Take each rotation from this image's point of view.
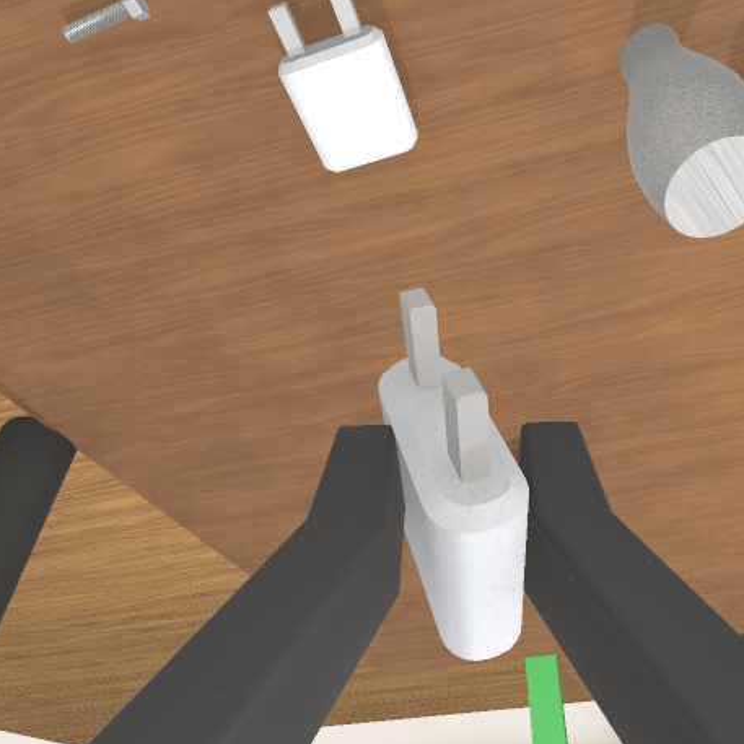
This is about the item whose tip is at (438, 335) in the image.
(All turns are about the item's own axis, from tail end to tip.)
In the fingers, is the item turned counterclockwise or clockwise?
counterclockwise
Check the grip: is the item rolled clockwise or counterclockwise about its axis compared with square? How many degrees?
counterclockwise, 17.6°
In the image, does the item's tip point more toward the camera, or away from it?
toward
